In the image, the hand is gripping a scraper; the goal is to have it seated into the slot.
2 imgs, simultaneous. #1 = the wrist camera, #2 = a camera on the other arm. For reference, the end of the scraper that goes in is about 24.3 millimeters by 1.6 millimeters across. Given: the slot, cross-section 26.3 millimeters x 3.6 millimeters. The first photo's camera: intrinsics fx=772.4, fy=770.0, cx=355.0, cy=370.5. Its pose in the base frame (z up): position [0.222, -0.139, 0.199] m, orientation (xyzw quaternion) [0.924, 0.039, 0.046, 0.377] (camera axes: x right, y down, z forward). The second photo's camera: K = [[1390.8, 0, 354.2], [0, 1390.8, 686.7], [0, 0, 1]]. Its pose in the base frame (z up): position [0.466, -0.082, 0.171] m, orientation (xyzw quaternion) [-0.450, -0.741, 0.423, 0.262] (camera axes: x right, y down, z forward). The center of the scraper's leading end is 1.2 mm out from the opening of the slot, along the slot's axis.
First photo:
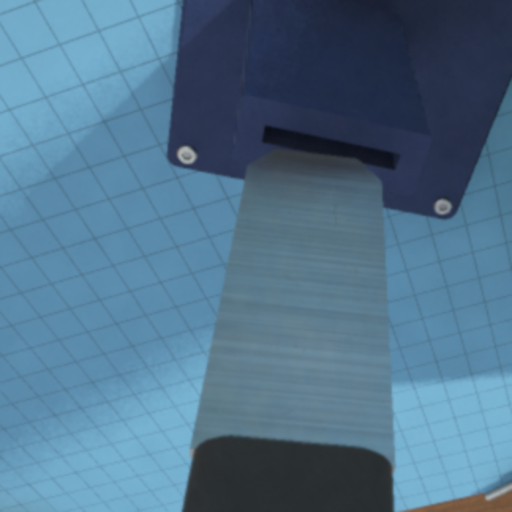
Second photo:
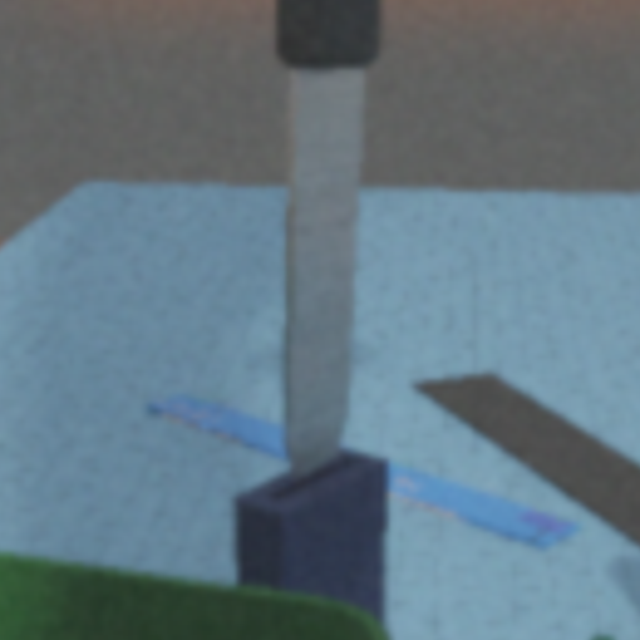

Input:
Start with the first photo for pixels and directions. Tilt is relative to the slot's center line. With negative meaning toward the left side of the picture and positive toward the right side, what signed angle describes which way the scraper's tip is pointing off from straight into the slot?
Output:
+3°

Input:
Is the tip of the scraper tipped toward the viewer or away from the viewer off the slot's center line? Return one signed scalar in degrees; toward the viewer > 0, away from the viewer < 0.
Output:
-1

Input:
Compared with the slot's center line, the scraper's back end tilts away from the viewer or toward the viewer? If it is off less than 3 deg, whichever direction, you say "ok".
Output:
ok

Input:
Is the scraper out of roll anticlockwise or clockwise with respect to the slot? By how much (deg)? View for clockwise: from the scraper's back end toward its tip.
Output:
anticlockwise, 7 deg

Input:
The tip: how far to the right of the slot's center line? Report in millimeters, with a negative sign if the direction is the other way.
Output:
-3
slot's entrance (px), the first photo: (332, 148)
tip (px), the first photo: (316, 155)
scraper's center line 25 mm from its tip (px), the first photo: (310, 229)
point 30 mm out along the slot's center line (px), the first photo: (338, 239)
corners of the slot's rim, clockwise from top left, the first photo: (264, 124), (401, 154), (395, 170), (261, 142)
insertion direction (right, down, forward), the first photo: [-0.06, -0.70, 0.71]
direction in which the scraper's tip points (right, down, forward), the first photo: [0.00, -0.69, 0.72]
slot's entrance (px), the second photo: (313, 478)
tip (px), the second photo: (315, 466)
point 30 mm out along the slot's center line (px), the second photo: (312, 331)
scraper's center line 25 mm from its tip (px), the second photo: (319, 344)
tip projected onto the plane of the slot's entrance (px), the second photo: (315, 472)
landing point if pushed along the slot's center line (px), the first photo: (316, 152)

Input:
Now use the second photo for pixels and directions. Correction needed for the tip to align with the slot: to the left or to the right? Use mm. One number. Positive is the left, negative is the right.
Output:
0

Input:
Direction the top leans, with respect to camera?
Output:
Away from the camera.

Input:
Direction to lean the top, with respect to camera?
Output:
Toward the camera.

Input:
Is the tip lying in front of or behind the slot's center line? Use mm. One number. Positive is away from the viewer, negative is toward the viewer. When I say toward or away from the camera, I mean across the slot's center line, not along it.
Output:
3

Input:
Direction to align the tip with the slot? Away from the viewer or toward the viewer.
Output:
toward
